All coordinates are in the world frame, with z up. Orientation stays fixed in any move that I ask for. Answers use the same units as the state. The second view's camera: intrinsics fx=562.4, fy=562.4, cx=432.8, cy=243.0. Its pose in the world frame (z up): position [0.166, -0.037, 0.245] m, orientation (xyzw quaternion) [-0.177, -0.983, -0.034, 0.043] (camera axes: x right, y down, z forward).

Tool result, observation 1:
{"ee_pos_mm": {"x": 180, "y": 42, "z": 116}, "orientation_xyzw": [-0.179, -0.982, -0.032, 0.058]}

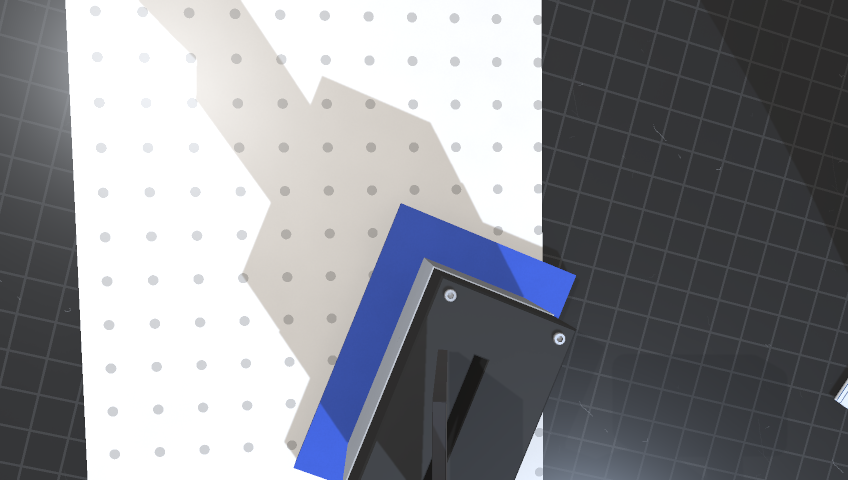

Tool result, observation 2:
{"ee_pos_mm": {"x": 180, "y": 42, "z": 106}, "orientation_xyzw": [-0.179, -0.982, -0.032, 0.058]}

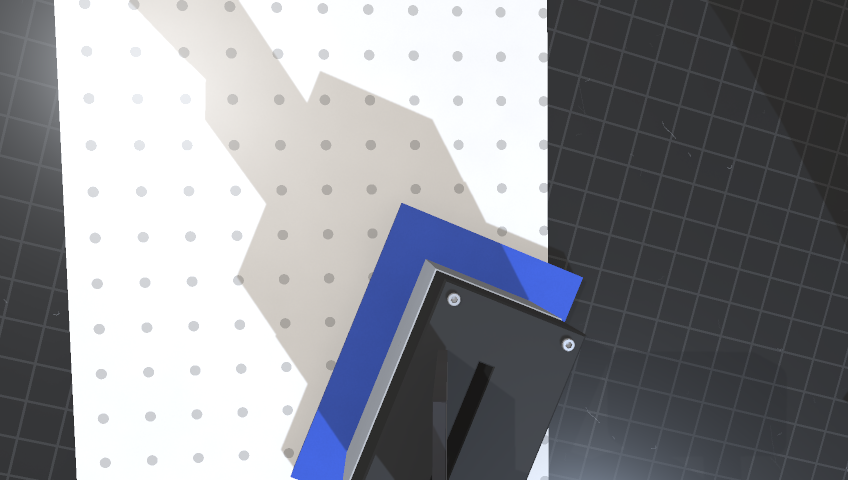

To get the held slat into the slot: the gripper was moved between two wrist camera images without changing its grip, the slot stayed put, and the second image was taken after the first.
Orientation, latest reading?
[-0.179, -0.982, -0.032, 0.058]

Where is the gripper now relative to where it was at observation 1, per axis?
{"x": 0, "y": 0, "z": -10}
